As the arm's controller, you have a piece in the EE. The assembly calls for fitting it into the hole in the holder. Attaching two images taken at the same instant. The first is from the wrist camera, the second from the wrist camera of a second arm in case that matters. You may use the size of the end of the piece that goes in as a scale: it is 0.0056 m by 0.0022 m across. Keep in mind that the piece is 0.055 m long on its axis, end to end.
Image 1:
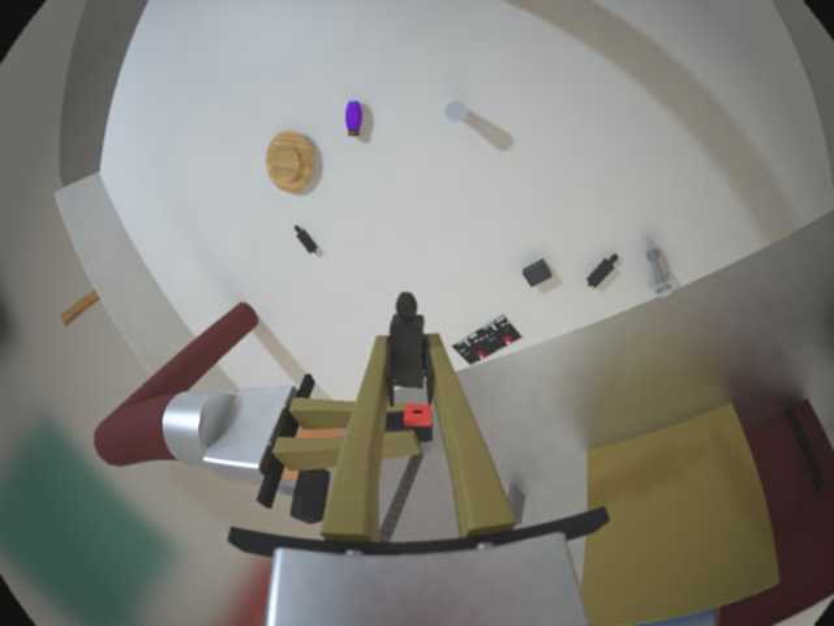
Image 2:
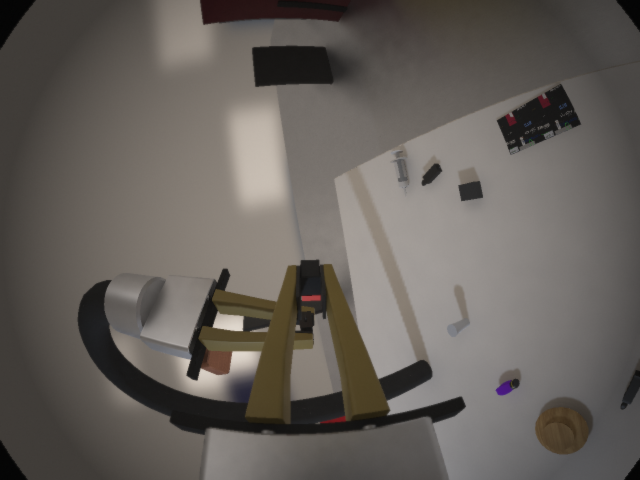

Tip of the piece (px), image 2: (305, 316)
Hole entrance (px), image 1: (417, 411)
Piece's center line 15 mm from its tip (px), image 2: (306, 325)

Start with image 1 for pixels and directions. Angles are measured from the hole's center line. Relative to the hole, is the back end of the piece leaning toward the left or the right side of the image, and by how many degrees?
Toward the right side, 3 degrees

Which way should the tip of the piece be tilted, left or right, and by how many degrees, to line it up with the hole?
Right, 3 degrees
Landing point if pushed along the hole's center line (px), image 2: (303, 294)
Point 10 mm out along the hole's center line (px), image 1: (416, 400)

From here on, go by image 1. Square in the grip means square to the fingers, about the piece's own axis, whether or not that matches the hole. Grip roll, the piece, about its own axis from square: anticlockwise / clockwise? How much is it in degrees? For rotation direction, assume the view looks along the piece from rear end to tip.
Can't tell exactly from this view: somewhere between 30 degrees clockwise and 2 degrees anticlockwise. I'd look again from closer, or from another side.

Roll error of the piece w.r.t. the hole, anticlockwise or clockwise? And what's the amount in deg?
Unclear from this view: somewhere between 16 degrees clockwise and 17 degrees anticlockwise. I'd look again from closer, or from another side.
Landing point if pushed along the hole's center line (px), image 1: (414, 418)
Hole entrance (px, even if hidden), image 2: (310, 292)
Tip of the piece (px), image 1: (410, 387)
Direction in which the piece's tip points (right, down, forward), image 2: [0.01, -0.74, -0.67]
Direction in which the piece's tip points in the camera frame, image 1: [0.00, 0.84, 0.55]

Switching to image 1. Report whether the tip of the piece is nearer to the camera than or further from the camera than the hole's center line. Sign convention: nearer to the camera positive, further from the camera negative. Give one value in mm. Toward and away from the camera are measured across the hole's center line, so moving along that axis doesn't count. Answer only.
+5.0
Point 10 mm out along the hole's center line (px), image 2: (311, 300)
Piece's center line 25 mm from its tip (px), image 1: (408, 349)

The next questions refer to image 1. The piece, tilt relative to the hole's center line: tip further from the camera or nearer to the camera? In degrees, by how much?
0 degrees
